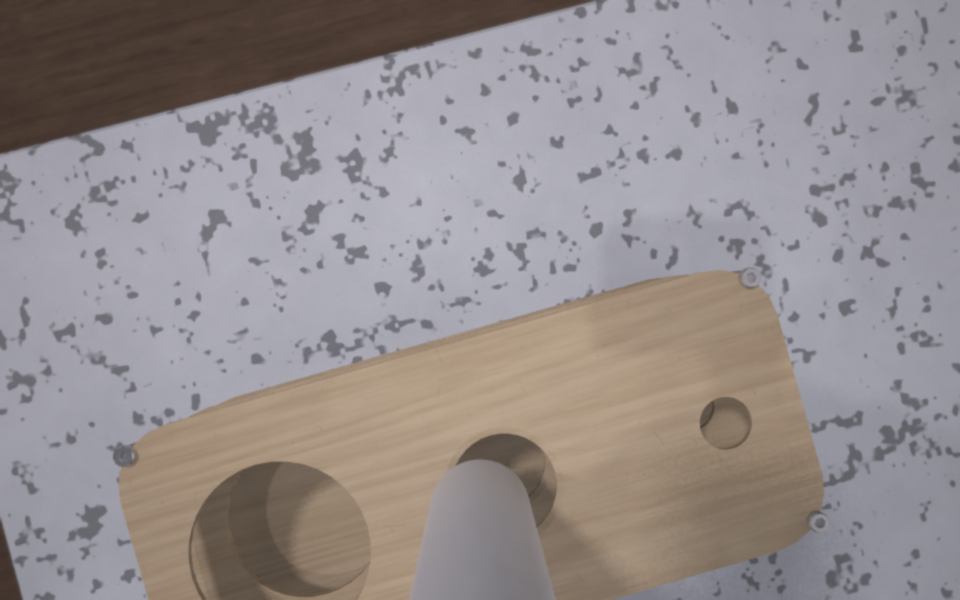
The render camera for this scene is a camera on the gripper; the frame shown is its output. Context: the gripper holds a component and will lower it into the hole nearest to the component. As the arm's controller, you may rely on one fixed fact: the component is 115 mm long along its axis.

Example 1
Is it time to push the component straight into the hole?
No. Move the component 7.8 mm right and 4.8 mm closer to the camera. Then slide it straight in.
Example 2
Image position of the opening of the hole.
[504, 487]
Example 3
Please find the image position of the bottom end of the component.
[480, 509]
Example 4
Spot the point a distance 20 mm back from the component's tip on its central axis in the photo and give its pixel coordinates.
[480, 538]
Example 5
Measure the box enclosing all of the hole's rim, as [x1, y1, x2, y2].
[451, 434, 556, 539]
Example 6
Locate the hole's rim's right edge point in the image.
[556, 480]
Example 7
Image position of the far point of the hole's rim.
[510, 539]
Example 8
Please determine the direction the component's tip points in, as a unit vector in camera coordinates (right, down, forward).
[0.00, -0.02, 1.00]
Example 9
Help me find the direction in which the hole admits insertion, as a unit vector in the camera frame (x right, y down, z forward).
[-0.02, 0.00, 1.00]
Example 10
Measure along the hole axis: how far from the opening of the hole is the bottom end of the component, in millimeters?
1.9 mm
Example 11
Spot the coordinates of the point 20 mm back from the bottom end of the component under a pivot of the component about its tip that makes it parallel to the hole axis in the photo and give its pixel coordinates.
[481, 537]
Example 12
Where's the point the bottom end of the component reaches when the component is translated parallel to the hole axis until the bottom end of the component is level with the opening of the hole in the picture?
[480, 506]
